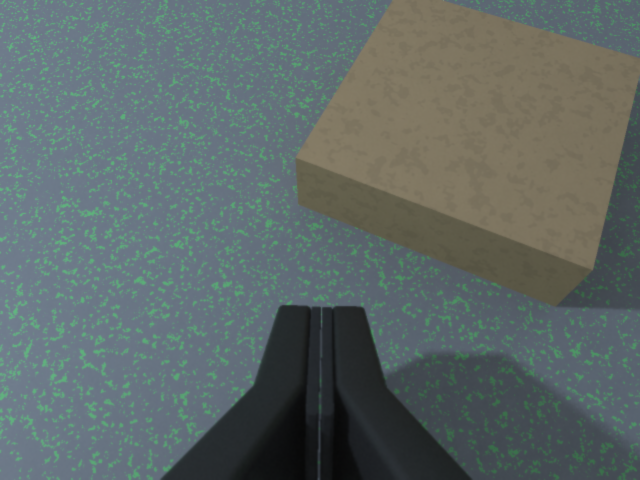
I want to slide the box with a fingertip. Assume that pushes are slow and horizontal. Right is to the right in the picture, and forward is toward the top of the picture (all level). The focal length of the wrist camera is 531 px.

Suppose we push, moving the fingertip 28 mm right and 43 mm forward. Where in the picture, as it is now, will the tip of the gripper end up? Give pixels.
[432, 186]

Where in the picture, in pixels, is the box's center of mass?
[470, 132]

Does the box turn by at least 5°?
No.

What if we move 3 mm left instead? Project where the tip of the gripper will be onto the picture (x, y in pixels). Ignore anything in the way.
[307, 353]

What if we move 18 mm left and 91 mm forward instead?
[260, 51]

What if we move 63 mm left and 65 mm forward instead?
[87, 117]
